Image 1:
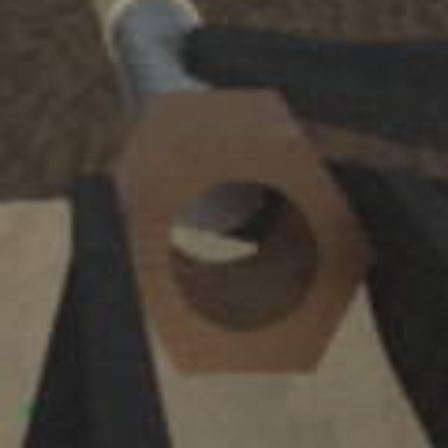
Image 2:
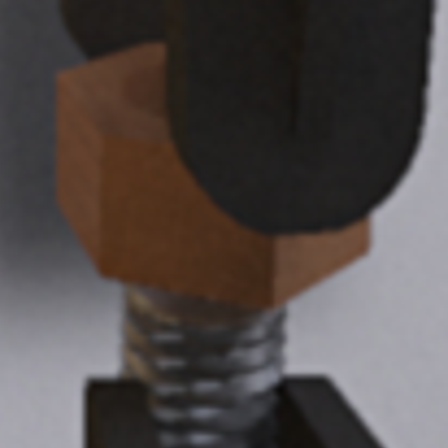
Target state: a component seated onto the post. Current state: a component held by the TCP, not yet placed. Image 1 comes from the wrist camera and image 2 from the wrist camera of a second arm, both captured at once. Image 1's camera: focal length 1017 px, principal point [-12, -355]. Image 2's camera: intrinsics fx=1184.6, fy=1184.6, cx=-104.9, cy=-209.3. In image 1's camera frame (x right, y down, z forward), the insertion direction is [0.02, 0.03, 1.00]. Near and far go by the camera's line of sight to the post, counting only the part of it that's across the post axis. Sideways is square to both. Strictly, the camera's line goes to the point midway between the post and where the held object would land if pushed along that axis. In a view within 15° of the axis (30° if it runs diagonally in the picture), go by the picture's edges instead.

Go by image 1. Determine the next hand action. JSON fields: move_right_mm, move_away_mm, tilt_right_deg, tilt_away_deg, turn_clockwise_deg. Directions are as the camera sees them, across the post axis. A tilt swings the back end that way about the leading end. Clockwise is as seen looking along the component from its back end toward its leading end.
{"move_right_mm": -0.1, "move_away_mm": 0.2, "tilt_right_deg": 0, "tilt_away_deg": 0, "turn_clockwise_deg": 0}
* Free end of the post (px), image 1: [209, 174]
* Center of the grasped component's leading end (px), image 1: [217, 193]
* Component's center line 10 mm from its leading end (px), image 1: [236, 237]
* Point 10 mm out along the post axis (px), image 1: [226, 215]
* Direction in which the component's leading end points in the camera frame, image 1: [0.01, 0.02, 1.00]
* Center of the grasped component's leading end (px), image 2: [205, 228]
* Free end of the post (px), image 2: [202, 277]
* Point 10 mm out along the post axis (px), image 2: [204, 179]
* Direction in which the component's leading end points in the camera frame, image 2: [0.01, 0.99, 0.13]
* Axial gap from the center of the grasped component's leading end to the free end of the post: 5.1 mm
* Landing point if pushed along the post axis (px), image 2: [204, 277]
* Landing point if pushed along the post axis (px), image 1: [209, 172]
